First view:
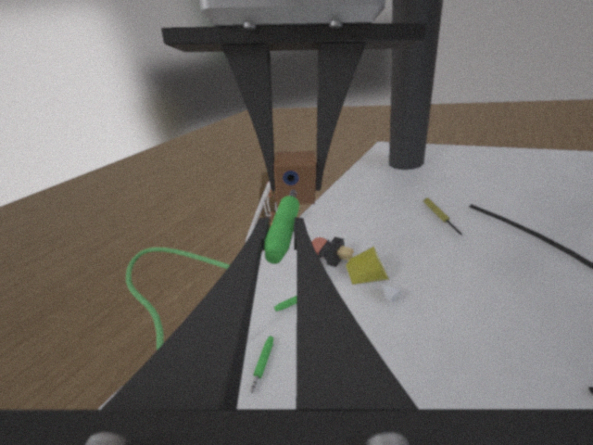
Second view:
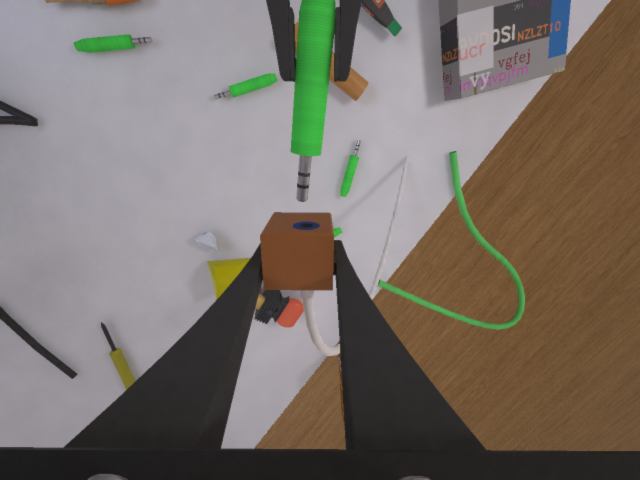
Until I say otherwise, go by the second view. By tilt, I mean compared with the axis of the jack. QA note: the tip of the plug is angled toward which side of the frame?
Left
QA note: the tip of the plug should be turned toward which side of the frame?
Right
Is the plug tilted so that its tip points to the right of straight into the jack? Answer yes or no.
no
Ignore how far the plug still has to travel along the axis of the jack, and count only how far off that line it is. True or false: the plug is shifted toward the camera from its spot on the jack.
False
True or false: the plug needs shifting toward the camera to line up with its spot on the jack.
True
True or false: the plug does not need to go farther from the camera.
True
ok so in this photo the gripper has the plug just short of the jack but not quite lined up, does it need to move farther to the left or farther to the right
farther to the right
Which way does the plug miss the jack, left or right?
left
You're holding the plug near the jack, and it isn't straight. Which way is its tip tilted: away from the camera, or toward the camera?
away
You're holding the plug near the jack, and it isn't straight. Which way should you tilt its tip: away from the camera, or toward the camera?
toward
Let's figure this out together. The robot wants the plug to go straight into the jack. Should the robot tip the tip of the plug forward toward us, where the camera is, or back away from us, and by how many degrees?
Forward toward us, 7 degrees.
